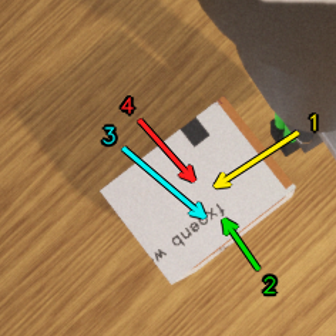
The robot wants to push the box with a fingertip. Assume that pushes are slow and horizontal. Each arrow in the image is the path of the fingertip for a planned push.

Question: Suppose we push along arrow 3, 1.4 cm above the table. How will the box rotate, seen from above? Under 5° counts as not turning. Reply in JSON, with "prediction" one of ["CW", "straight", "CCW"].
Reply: {"prediction": "CCW"}
